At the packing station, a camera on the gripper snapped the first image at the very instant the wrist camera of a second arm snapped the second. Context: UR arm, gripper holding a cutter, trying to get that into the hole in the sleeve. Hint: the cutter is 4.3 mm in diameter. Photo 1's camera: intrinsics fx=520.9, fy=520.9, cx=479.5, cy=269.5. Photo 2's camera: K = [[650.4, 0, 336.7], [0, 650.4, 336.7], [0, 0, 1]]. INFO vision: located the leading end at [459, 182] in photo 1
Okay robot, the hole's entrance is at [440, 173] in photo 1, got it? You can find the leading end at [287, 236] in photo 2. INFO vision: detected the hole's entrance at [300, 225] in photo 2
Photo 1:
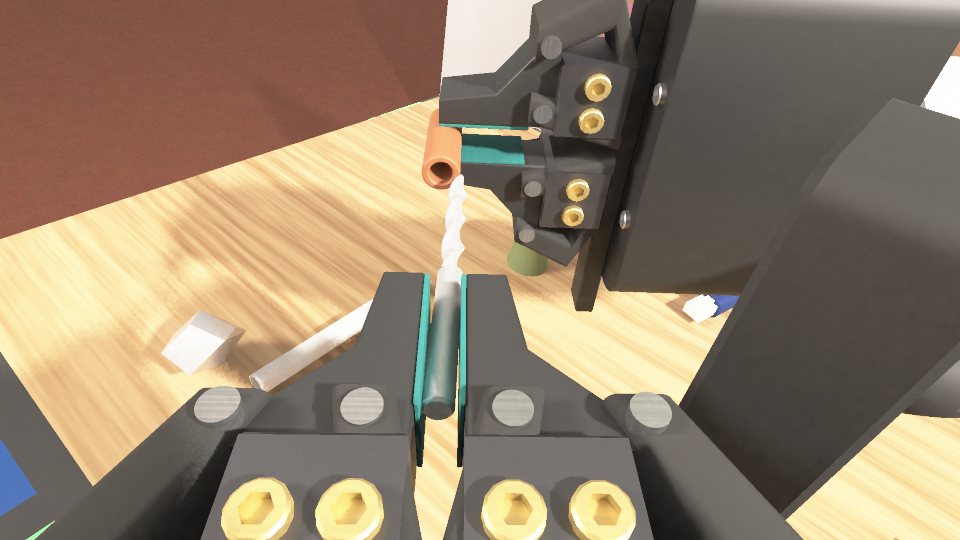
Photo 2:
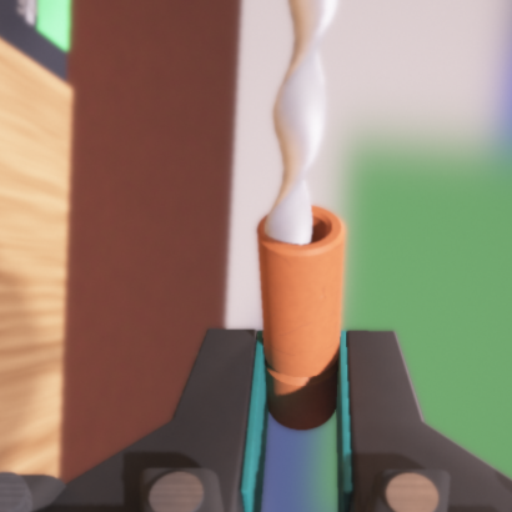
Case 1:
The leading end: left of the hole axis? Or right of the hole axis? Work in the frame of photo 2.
left
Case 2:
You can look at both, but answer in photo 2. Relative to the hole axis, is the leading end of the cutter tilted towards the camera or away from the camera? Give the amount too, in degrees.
towards, 1.0°
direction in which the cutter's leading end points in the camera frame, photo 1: [0.01, -0.56, 0.83]
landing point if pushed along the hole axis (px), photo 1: [459, 178]
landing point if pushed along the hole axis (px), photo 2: [287, 251]
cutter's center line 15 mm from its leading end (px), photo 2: [303, 74]
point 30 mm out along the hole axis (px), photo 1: [432, 255]
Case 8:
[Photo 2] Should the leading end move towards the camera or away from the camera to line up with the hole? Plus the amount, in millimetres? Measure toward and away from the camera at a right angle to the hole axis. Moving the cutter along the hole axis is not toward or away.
away, 4 mm
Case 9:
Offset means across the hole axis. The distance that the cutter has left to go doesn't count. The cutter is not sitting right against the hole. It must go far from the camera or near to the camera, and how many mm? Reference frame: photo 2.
Far from the camera, by 4 mm.
